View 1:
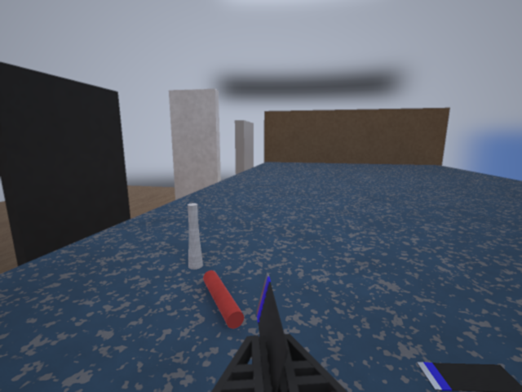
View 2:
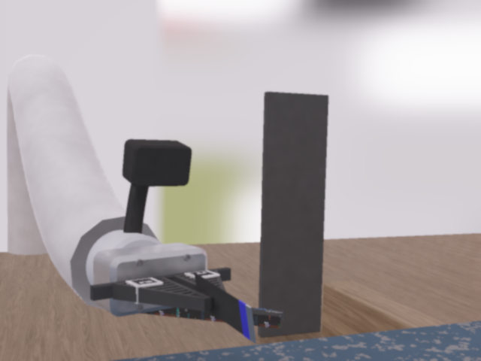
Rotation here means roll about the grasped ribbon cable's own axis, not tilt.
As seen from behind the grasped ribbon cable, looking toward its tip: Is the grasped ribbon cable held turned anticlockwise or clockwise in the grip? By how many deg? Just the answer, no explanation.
14.6 degrees clockwise
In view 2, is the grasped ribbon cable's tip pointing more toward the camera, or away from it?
Toward
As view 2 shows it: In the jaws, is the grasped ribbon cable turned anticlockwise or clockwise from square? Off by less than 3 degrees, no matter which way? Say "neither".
Anticlockwise
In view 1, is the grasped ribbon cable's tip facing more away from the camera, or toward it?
Away
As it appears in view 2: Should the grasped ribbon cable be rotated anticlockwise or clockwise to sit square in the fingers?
Clockwise
